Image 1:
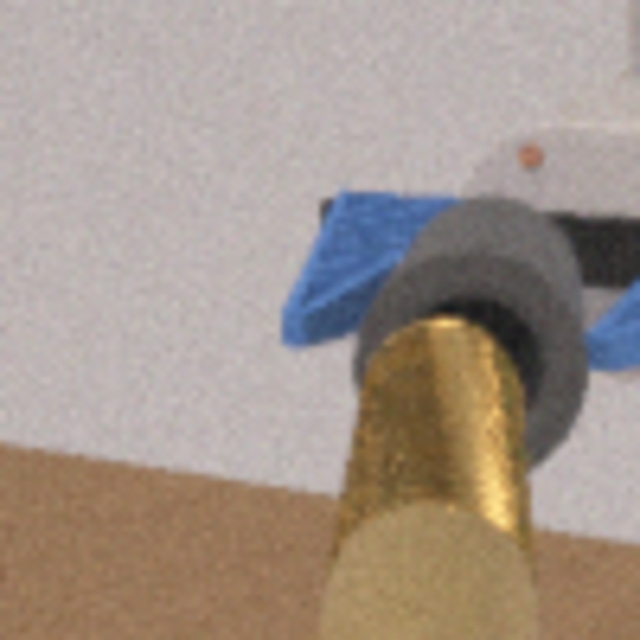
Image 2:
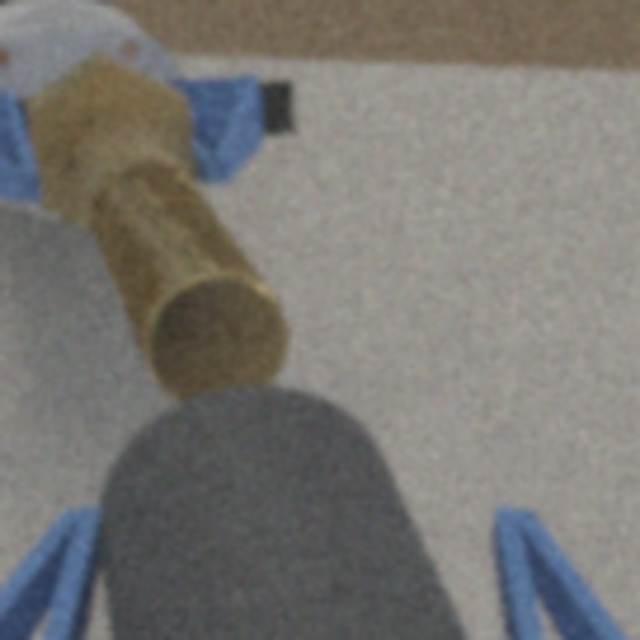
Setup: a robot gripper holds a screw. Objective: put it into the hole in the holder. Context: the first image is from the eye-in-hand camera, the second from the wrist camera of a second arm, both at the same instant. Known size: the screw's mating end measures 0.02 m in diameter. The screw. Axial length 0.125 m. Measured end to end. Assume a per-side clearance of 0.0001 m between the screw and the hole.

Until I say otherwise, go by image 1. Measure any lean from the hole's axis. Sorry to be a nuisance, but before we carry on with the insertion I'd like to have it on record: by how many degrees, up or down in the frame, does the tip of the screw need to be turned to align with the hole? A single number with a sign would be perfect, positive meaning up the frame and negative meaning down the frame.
-6°
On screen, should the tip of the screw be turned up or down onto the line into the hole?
down
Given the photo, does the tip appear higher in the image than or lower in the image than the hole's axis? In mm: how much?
3.0 mm higher
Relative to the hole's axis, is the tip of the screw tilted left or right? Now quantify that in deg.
2 degrees left
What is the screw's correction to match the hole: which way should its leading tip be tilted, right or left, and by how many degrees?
Right, 2 degrees
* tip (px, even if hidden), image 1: x=440, y=396
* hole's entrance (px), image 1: x=470, y=371
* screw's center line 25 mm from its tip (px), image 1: x=437, y=463
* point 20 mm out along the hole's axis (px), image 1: x=464, y=398
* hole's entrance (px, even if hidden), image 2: x=246, y=513
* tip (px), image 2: x=218, y=344
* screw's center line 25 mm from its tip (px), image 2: x=186, y=286
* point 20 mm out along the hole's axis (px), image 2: x=219, y=424
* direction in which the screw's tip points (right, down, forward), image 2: [0.25, 0.46, -0.85]
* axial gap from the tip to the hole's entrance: 35.7 mm
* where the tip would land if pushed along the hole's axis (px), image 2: x=265, y=489
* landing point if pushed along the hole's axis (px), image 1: x=454, y=350
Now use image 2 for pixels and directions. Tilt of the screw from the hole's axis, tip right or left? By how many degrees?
4 degrees right
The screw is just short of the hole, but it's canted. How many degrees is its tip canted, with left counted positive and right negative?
-4°
